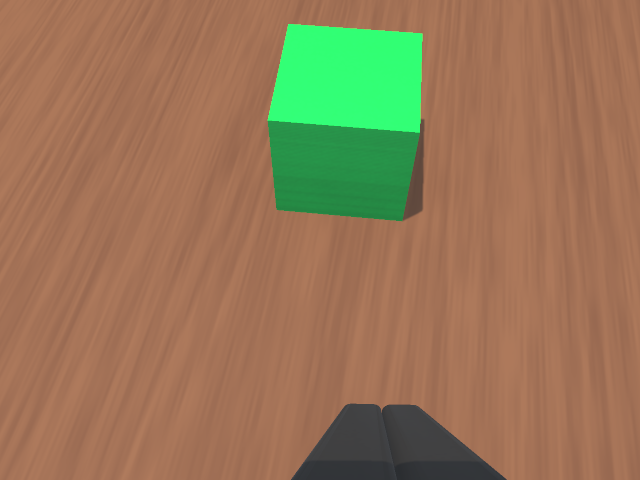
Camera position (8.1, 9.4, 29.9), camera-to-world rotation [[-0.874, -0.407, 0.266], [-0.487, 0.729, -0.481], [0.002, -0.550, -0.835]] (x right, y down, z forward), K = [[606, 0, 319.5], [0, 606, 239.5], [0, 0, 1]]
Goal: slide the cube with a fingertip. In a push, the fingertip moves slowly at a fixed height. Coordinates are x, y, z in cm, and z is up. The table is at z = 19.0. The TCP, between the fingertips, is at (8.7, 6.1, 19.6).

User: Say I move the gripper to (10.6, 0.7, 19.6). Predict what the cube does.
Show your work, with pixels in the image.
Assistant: The push goes from (380, 418) to (411, 166).
In the image, it goes mostly up.
The center of mass is at (346, 125). Projected to the push's height, it's at (345, 150).
The push's line passes right of the center of mass.
Pushing up, right of the center of mass, turns it counterclockwise.
Answer: It slides, and turns counterclockwise by about 25° (seen from above).
